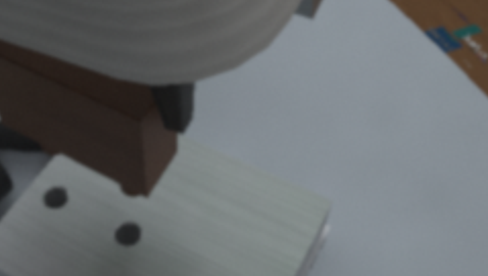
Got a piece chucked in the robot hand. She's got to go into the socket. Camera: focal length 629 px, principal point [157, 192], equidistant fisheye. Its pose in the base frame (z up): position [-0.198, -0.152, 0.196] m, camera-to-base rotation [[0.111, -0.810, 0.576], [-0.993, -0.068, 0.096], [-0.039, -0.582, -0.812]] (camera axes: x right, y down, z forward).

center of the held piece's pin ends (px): [93, 165]
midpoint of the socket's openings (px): [90, 215]
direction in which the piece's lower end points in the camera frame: [0.02, 0.45, 0.89]
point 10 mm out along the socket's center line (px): [86, 197]
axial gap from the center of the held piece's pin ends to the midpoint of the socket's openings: 20.1 mm
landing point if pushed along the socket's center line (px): [100, 202]
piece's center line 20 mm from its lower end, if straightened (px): [84, 120]
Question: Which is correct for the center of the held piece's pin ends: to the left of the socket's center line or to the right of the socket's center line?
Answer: right
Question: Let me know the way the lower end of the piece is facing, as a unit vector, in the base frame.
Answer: [0.15, 0.03, -0.99]
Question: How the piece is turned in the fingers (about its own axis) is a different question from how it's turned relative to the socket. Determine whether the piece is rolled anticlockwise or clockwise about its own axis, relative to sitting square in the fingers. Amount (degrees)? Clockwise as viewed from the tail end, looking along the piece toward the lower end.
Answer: 0.0 degrees
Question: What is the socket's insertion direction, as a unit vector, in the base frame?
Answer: [0.00, 0.00, -1.00]
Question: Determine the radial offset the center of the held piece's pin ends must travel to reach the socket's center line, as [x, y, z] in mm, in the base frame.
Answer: [-5.1, 2.4, 0.0]
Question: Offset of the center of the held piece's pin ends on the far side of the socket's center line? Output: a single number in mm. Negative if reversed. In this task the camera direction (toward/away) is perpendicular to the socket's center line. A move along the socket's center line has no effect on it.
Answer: 4.0
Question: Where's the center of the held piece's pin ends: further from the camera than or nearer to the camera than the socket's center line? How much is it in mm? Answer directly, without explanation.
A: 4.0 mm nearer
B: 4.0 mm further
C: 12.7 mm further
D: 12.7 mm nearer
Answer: B
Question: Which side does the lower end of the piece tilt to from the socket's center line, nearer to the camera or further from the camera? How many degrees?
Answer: 8.7 degrees further
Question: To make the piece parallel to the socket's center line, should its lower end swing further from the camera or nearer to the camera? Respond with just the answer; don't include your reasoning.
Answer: nearer
